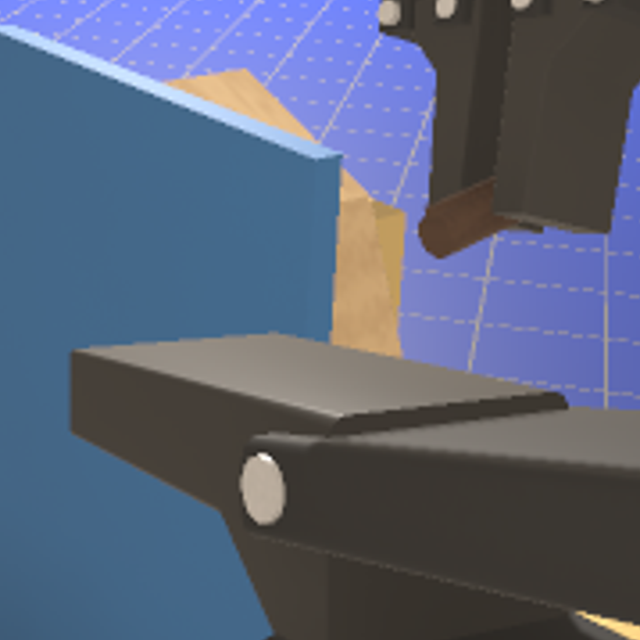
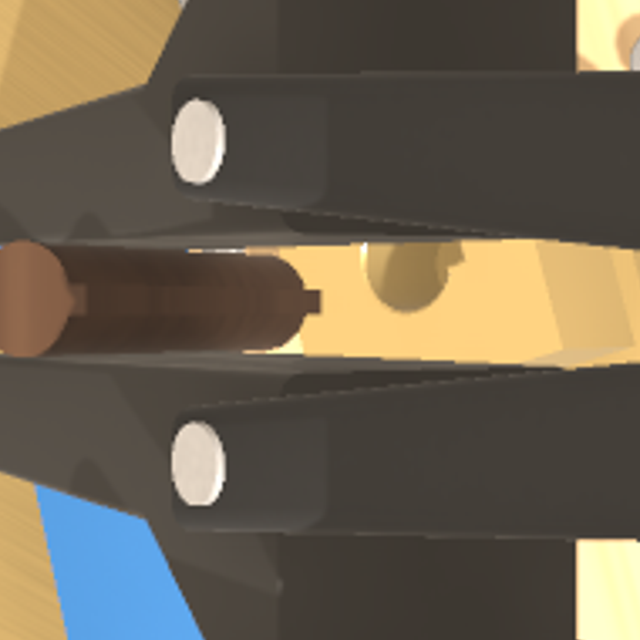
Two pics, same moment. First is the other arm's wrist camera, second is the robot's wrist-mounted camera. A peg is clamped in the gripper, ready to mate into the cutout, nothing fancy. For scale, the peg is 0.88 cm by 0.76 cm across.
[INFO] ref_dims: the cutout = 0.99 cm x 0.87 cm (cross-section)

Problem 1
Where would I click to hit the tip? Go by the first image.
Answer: (435, 236)
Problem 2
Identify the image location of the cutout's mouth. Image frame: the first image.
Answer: (349, 268)
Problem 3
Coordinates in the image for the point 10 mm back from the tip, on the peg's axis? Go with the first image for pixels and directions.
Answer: (476, 217)
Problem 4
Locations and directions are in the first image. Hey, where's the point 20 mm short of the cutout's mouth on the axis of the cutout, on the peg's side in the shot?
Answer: (441, 244)
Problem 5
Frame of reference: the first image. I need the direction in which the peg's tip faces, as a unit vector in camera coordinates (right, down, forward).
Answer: [-0.77, 0.28, -0.57]
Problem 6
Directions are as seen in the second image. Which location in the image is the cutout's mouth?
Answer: (405, 261)
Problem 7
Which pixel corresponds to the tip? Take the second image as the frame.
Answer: (264, 302)
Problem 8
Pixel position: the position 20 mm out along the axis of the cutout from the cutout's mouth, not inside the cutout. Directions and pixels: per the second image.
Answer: (271, 259)
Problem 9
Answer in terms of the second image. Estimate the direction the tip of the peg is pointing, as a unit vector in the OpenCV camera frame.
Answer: [0.52, 0.01, 0.86]
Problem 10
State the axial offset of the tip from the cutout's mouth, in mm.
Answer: 22 mm
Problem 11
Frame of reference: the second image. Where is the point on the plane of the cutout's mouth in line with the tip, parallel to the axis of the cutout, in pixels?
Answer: (412, 301)
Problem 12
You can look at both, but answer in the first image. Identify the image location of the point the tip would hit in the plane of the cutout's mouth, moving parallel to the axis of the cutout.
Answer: (333, 262)
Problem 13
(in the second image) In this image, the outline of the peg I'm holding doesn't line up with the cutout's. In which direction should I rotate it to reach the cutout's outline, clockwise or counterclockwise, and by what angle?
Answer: Counterclockwise, 16°.
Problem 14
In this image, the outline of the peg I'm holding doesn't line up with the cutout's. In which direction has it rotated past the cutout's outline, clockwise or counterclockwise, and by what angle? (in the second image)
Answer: Clockwise, 16°.
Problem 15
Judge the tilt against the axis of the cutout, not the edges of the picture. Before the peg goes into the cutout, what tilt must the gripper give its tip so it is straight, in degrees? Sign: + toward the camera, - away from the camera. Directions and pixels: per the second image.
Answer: +8°
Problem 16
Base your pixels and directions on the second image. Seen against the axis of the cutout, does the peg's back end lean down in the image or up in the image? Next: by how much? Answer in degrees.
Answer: Up, 1°
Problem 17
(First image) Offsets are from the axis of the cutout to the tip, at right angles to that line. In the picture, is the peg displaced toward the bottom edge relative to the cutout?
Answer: No
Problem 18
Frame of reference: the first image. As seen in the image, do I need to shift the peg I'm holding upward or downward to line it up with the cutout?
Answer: downward
